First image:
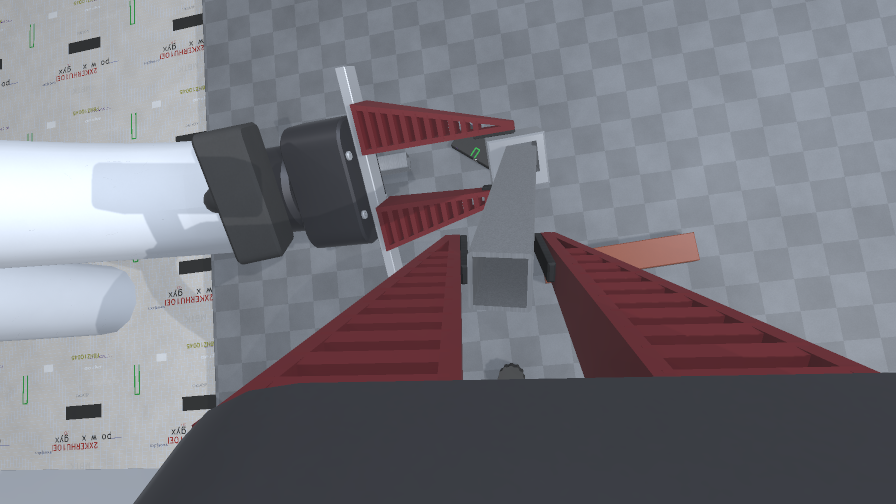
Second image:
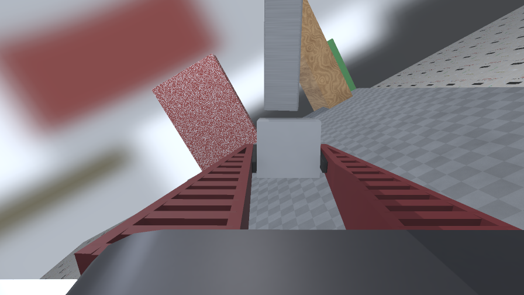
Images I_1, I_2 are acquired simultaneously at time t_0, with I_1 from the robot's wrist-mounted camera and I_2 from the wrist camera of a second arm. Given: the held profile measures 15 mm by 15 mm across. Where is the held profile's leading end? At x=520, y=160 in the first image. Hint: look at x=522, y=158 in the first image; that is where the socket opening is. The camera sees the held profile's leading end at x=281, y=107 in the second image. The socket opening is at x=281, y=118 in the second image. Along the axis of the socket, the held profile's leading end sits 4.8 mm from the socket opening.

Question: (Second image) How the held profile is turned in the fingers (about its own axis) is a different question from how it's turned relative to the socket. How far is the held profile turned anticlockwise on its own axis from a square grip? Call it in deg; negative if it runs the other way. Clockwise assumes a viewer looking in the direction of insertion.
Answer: 0
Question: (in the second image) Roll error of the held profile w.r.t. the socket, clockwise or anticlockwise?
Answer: clockwise
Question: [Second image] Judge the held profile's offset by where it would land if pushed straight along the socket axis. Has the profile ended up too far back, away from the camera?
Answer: No
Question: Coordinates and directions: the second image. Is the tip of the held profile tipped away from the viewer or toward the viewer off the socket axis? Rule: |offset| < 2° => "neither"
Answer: away
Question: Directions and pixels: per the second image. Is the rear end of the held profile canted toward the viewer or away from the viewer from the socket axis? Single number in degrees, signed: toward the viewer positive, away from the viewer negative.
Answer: 9
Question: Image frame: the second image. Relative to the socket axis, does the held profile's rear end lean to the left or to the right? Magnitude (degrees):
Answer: 1° right
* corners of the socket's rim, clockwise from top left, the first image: x=505, y=146, x=536, y=140, x=540, y=171, x=509, y=176
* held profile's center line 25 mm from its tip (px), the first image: x=518, y=172
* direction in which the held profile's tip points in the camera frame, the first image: [0.18, -0.39, 0.90]
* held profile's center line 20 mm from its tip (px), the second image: x=282, y=62
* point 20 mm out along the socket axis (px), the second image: x=282, y=74
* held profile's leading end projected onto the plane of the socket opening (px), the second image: x=281, y=118
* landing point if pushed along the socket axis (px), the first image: x=519, y=159
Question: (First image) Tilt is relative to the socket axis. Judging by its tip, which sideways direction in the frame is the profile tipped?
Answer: Right
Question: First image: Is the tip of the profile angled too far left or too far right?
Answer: Too far right
